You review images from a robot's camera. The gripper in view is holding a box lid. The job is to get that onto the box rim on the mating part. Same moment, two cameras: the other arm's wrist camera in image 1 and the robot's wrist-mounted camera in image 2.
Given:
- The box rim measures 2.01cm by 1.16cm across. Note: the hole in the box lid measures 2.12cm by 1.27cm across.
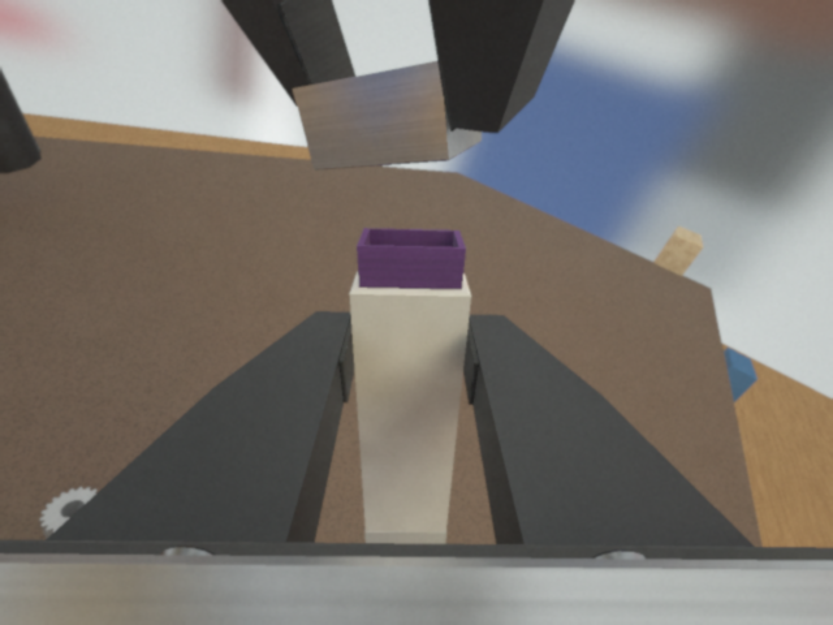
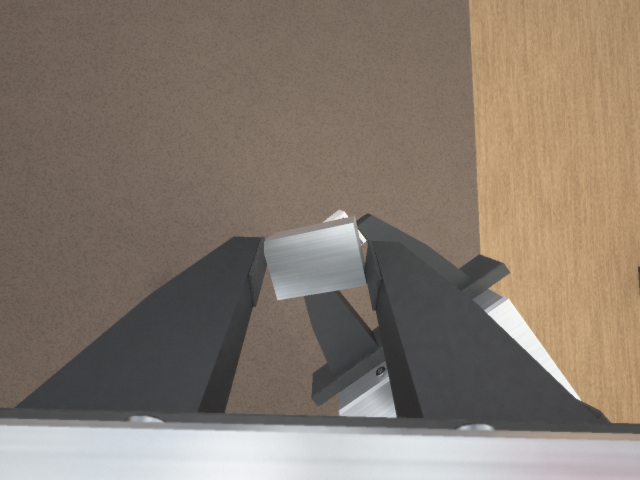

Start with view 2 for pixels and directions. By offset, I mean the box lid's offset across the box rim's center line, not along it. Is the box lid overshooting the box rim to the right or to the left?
left
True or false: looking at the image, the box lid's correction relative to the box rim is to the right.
True
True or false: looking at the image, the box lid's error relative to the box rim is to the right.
False
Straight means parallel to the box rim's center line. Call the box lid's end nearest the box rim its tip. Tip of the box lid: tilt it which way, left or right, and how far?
6° to the left
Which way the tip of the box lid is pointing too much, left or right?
It points too much to the right.
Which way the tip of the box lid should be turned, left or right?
It should be turned to the left.
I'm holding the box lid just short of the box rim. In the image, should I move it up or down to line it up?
down
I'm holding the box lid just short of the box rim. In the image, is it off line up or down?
up
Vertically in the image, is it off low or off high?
High
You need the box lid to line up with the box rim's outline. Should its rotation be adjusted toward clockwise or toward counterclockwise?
It should be adjusted toward counterclockwise.
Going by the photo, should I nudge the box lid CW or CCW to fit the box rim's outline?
Nudge it 25° CCW.
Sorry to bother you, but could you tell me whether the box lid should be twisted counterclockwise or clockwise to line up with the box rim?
Counterclockwise
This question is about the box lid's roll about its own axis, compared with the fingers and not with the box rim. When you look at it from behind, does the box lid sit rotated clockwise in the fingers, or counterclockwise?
counterclockwise
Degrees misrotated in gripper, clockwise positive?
-16°
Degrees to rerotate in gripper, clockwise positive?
+16°
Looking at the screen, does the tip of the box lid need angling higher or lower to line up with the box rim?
Lower
